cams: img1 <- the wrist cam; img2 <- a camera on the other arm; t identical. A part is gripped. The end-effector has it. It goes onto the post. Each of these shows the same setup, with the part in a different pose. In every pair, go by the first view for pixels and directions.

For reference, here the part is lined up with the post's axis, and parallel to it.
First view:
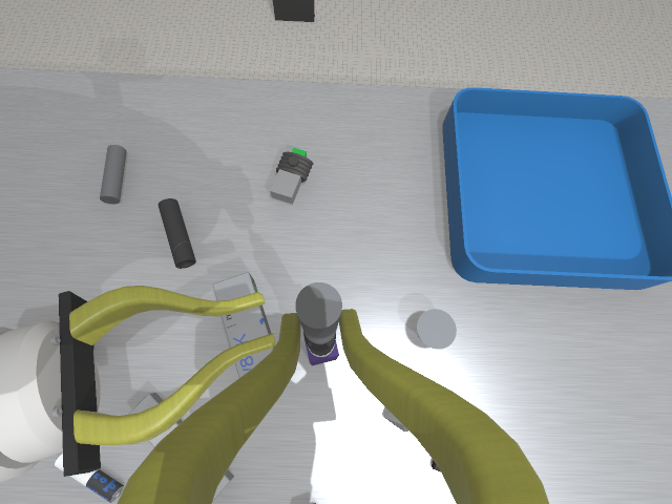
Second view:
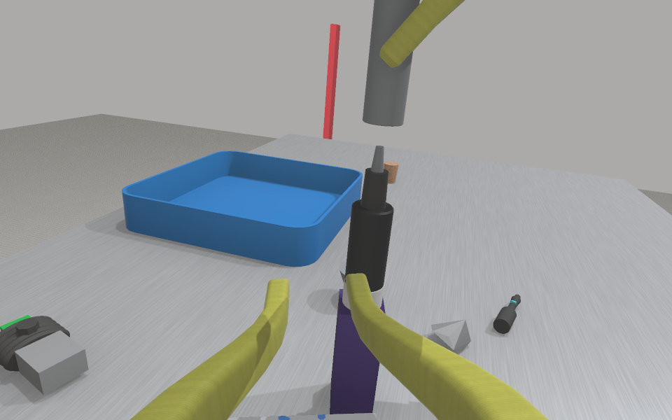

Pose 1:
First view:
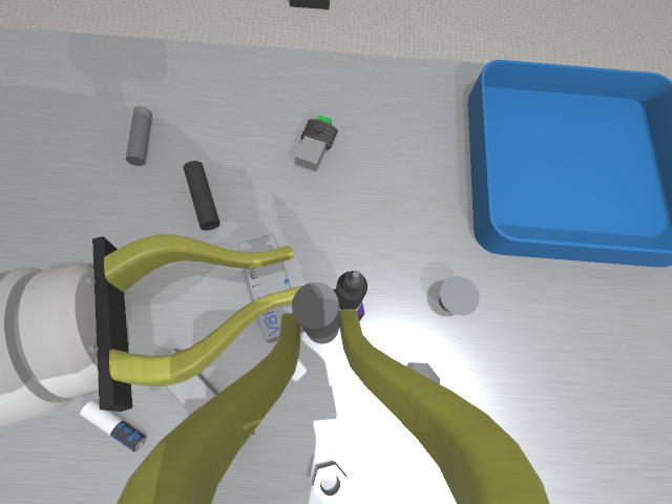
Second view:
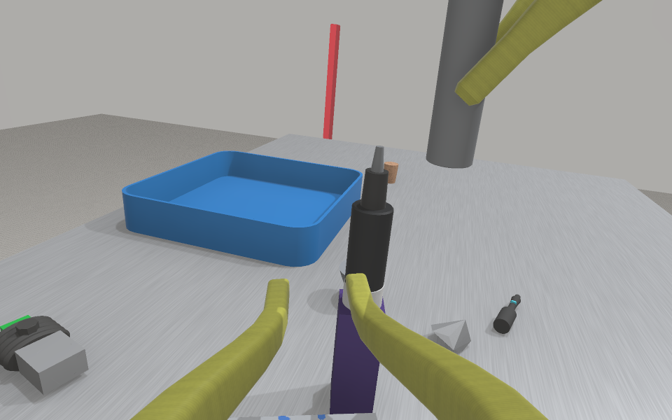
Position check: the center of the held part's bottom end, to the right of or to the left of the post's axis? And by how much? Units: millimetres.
left, 15 mm

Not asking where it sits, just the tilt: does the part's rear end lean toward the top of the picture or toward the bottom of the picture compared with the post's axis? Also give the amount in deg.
up, 1 degree

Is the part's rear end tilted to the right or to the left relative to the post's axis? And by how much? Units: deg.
left, 3 degrees
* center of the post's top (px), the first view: (356, 274)
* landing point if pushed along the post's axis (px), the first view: (322, 327)
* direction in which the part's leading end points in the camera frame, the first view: [0.01, 0.33, 0.95]

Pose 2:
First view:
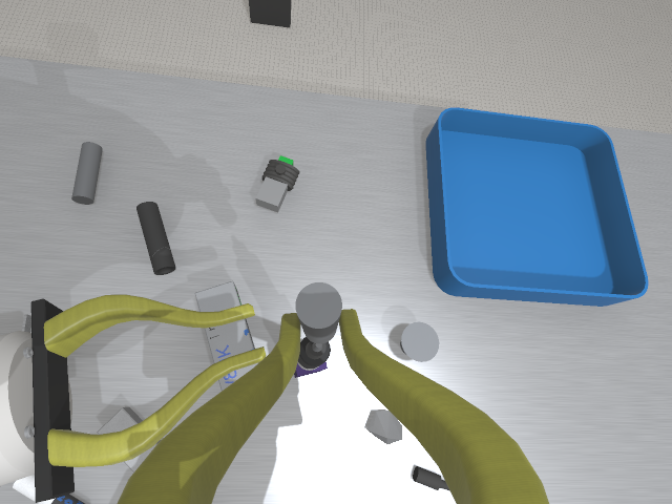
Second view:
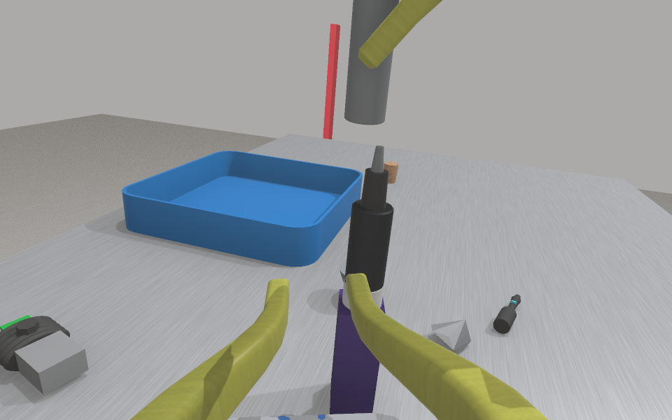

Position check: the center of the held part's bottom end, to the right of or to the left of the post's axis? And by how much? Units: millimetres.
0 mm

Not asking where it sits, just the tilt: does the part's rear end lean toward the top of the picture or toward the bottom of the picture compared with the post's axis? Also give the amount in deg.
down, 1 degree

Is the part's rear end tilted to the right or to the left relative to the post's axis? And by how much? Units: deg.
left, 6 degrees
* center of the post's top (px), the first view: (318, 344)
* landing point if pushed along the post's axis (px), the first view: (318, 329)
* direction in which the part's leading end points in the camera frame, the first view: [-0.03, 0.33, 0.94]

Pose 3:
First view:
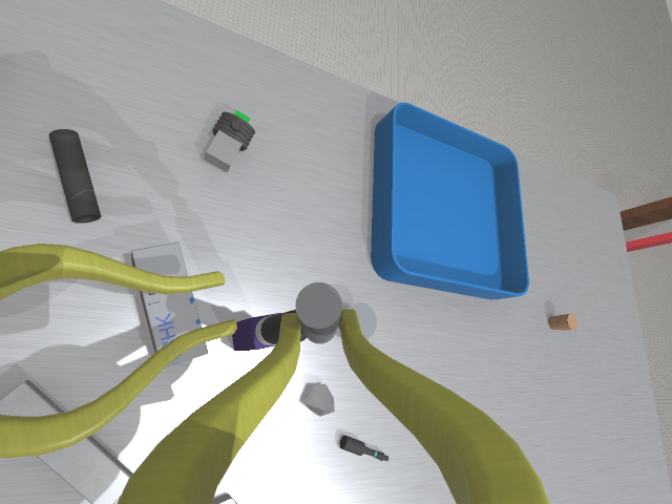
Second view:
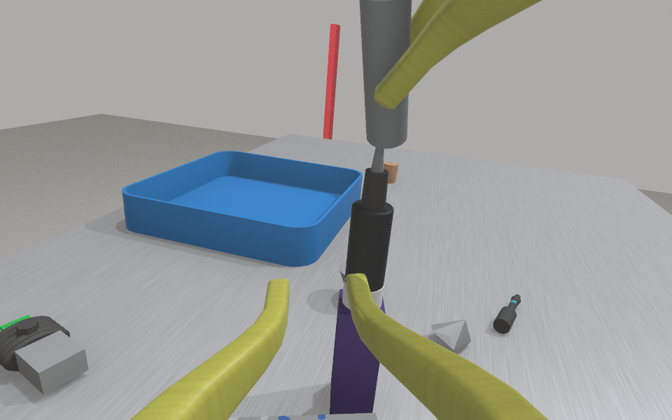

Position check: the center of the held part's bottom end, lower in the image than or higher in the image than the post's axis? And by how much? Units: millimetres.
lower, 2 mm

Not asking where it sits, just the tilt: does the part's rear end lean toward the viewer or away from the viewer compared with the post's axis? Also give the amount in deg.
toward, 25 degrees

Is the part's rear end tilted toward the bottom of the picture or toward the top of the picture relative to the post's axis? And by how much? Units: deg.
up, 8 degrees
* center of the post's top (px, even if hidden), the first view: (315, 322)
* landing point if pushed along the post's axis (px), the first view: (316, 327)
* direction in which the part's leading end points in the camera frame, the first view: [-0.03, 0.33, 0.94]

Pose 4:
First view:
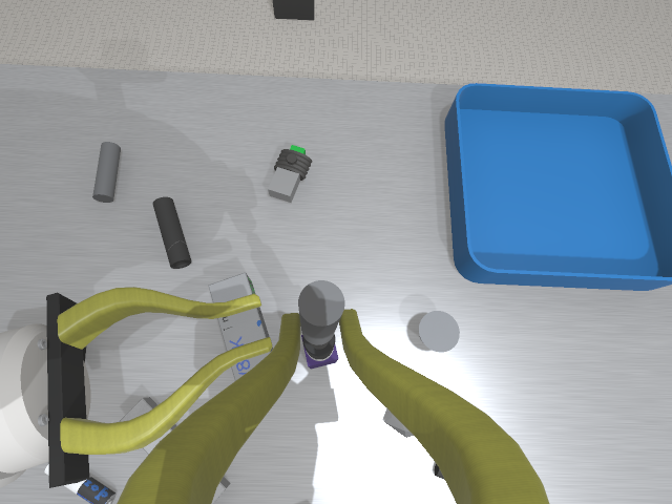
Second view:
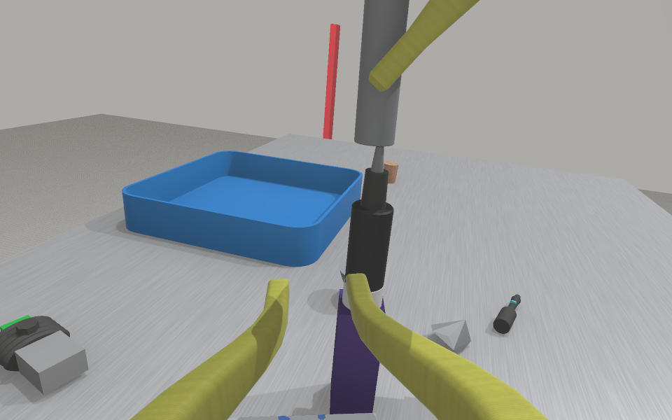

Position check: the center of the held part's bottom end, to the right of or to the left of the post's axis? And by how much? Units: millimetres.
0 mm

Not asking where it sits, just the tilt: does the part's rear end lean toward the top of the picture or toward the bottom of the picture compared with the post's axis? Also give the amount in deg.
up, 2 degrees

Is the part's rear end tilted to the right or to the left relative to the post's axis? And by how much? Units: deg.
right, 2 degrees
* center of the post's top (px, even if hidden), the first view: (318, 333)
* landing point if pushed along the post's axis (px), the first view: (318, 328)
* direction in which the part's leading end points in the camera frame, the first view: [-0.07, 0.35, 0.93]
